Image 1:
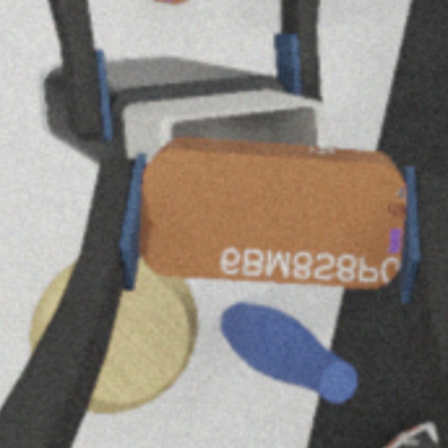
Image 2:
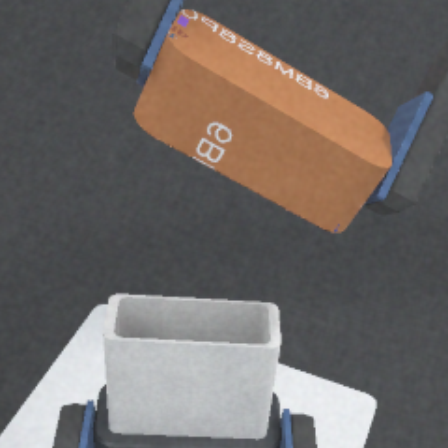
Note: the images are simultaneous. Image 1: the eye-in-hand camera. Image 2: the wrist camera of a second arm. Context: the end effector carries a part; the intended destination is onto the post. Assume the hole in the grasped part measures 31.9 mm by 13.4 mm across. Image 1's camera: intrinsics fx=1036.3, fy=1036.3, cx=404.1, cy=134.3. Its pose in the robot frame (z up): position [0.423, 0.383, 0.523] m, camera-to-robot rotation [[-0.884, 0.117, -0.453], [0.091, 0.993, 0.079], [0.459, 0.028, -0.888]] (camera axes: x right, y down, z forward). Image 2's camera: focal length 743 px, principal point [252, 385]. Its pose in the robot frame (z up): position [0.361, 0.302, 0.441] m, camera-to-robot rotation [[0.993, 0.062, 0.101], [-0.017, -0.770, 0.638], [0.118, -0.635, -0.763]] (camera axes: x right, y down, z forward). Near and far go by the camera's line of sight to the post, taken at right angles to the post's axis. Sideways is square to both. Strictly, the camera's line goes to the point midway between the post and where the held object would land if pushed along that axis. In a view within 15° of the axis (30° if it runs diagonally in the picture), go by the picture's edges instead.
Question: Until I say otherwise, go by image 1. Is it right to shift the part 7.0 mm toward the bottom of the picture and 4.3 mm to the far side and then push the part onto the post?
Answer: Not yet. That move goes the wrong way. Swing the part's back end 9.9° toward the top of the picture and 20.6° to the far side, pivoting on its leading end. Twist it 8.0° counterclockwise, as seen from its back end. Shift the part 7.0 mm toward the top of the picture and 4.3 mm to the far side. Then push it straight on.

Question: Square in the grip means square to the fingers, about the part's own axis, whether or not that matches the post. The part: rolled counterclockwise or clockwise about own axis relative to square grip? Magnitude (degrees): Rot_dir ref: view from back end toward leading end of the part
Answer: clockwise, 0.9°

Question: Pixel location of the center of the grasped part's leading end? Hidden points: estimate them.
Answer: [275, 201]

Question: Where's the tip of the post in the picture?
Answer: [247, 144]

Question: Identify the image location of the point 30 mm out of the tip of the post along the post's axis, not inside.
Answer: [316, 169]

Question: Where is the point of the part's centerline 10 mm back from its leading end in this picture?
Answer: [274, 216]

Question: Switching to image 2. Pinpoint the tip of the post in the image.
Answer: [193, 320]

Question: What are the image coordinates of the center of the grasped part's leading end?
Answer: [246, 158]

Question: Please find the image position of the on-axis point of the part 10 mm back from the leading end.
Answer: [278, 103]

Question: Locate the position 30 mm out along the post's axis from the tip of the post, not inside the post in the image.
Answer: [200, 169]

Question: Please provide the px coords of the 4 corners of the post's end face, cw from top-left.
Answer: [109, 293], [278, 302], [281, 348], [101, 339]

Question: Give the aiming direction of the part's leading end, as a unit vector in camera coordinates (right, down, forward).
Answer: [-0.47, 0.62, 0.62]

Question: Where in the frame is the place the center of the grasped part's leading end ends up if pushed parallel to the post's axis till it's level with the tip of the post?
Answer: [232, 308]

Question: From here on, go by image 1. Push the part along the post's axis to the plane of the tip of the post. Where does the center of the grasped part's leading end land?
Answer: [211, 171]

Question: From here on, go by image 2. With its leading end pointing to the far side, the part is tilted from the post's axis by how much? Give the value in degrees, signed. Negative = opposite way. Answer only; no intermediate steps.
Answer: +0.2

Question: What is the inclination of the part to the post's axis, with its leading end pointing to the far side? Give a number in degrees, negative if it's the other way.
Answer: +0.2
